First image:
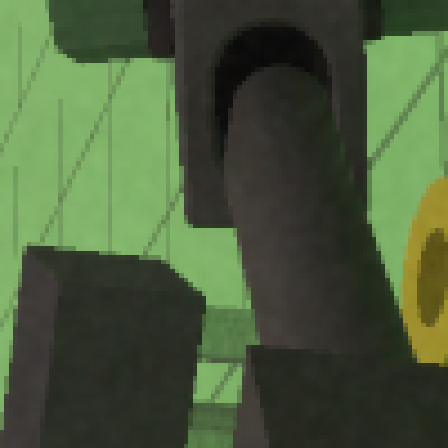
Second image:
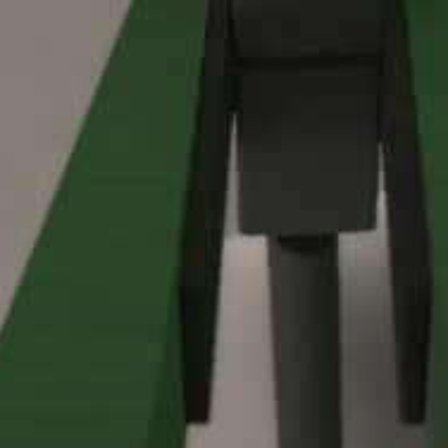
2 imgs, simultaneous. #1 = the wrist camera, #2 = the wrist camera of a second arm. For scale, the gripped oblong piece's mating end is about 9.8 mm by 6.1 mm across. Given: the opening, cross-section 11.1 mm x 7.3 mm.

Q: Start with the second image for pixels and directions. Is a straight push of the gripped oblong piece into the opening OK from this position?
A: No. Roll the gripped oblong piece 10.2° anticlockwise, as seen from its back end. Then guide it straight in.

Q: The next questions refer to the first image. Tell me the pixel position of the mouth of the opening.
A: (274, 110)

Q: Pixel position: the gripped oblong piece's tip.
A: (276, 140)

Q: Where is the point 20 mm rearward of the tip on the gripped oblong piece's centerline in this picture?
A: (308, 256)

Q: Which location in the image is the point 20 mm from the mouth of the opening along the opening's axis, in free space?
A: (294, 213)

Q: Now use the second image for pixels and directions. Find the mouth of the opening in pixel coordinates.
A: (303, 176)

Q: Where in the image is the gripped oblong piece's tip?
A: (301, 216)

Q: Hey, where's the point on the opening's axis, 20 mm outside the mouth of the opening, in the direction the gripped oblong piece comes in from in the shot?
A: (302, 335)

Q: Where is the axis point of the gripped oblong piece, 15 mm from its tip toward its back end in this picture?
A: (305, 329)

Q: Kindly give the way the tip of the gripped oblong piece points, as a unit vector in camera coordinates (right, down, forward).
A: [-0.01, -0.83, -0.55]

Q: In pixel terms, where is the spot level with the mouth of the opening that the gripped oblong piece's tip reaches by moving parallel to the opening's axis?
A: (301, 174)

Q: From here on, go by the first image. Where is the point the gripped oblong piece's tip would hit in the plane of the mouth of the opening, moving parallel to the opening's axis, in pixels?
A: (271, 116)
